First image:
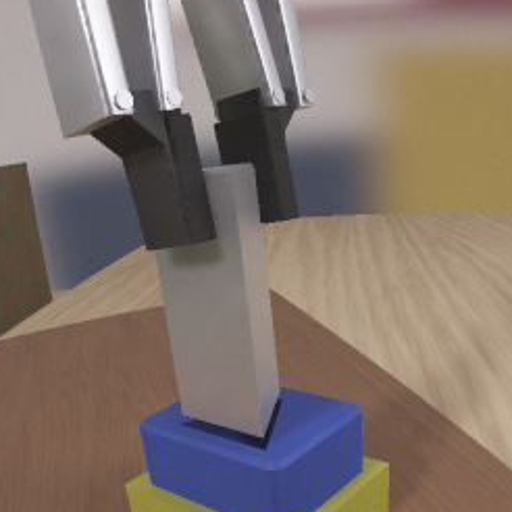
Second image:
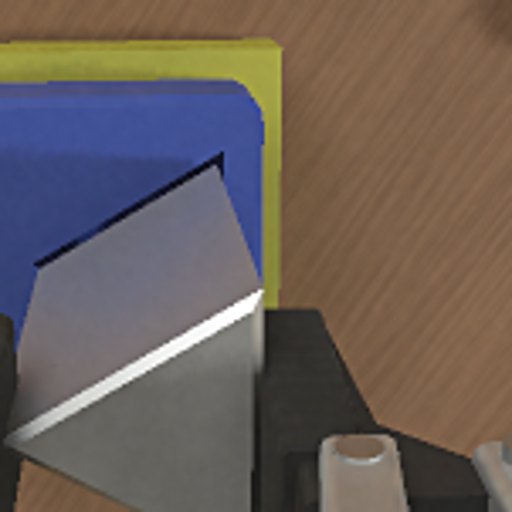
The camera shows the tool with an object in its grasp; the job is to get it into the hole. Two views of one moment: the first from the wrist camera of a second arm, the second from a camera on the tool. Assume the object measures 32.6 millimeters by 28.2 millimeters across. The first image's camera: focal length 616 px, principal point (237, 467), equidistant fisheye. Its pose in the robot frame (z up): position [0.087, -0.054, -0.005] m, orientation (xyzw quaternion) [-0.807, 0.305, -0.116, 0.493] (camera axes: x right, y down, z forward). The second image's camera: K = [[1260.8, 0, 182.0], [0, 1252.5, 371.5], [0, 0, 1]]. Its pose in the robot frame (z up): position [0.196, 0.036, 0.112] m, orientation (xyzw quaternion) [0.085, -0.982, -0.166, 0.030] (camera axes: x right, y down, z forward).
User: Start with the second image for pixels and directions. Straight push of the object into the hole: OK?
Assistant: Yes. It's lined up and straight, so slide it straight in.
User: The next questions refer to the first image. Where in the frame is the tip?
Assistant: (242, 416)
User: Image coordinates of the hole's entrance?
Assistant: (242, 422)
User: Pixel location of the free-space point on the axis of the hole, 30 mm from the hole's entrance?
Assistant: (230, 328)
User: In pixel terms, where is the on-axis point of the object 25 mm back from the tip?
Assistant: (231, 338)
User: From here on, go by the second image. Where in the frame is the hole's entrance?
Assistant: (159, 261)
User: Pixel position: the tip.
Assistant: (157, 265)
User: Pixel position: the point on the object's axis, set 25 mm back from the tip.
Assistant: (161, 309)
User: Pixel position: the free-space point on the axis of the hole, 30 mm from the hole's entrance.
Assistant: (163, 315)
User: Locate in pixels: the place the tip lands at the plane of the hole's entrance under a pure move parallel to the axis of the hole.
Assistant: (157, 262)
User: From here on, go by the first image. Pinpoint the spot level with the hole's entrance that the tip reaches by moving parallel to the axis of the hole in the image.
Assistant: (242, 422)
